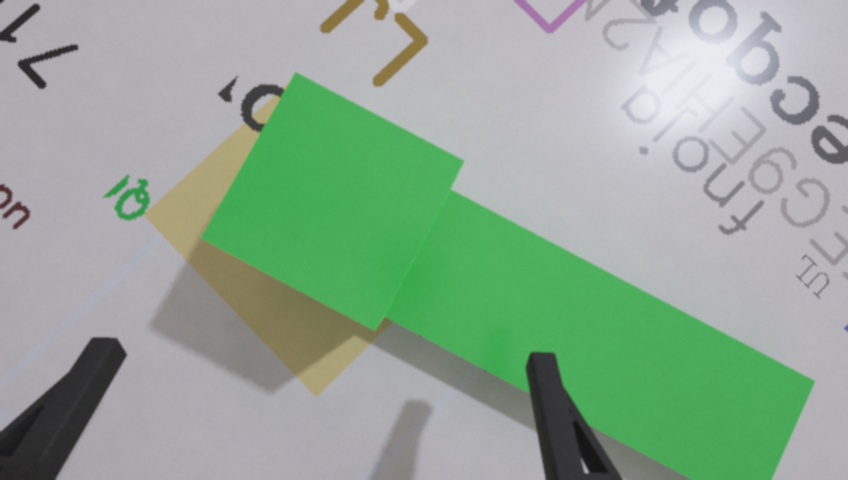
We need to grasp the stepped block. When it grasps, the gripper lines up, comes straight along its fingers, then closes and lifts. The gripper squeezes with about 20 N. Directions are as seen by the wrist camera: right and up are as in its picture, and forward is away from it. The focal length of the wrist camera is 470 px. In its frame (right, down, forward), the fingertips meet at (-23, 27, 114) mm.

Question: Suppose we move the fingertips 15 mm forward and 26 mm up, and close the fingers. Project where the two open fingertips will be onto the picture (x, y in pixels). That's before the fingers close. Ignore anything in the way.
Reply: (157, 236) and (513, 250)

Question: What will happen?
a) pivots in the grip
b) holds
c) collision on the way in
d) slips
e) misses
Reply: b

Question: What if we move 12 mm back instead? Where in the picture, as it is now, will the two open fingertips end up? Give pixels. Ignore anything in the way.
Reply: (88, 358) and (538, 373)
